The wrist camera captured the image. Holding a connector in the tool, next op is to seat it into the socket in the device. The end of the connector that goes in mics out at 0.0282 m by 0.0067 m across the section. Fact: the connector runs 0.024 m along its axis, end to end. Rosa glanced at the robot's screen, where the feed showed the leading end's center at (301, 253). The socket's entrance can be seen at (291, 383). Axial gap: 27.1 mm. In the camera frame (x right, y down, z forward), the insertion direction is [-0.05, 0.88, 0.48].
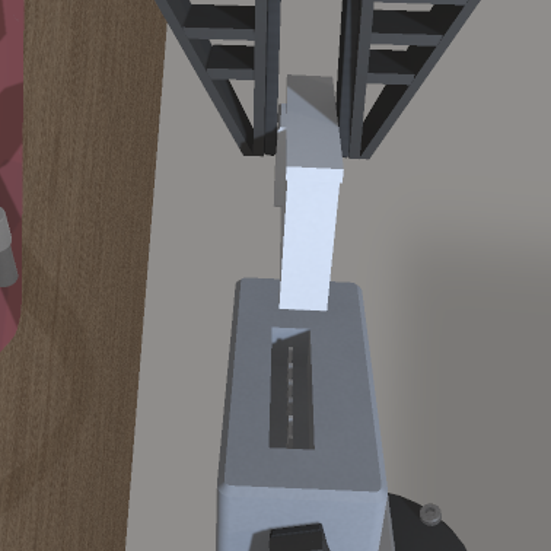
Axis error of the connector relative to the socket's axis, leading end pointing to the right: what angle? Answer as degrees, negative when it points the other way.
0
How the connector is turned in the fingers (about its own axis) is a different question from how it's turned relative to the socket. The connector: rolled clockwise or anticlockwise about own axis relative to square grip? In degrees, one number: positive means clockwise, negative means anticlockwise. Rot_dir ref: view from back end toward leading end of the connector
0
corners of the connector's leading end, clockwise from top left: (280, 204), (319, 206), (326, 312), (279, 310)
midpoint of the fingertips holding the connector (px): (305, 145)
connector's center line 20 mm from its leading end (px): (310, 139)
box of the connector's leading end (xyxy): [279, 204, 326, 312]
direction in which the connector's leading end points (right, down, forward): [-0.05, 0.87, 0.48]
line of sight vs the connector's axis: 55 degrees
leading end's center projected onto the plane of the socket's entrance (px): (291, 383)
